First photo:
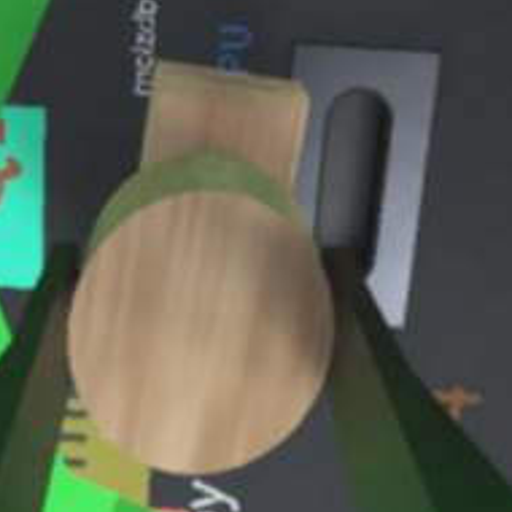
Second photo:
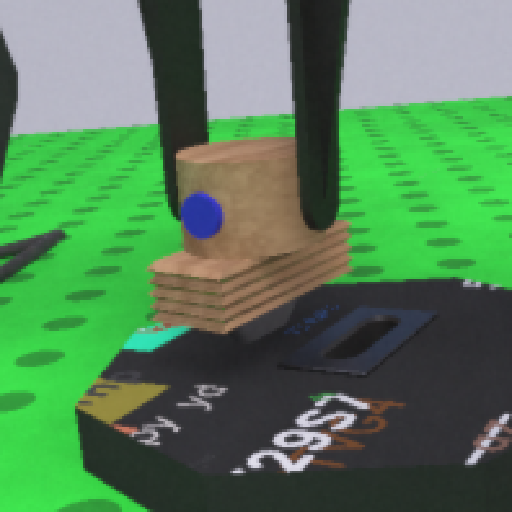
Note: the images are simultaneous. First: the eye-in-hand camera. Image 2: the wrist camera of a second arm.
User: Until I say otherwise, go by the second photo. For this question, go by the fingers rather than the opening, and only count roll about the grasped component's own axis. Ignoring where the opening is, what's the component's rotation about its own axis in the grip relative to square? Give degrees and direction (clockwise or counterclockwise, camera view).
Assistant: 8° clockwise
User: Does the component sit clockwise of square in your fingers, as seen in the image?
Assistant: Yes
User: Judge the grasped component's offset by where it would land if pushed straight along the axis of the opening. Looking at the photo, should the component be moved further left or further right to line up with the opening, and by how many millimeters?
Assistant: Further right, 26 mm
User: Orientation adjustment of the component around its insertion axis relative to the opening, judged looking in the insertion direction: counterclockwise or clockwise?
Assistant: counterclockwise
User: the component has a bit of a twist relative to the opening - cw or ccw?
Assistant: cw
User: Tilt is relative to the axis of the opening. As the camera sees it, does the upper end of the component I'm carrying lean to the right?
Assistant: Yes
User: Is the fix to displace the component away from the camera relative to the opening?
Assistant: No
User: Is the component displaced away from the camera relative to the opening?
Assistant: Yes
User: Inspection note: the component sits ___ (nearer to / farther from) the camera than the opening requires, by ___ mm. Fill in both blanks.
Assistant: Farther from, 5 mm
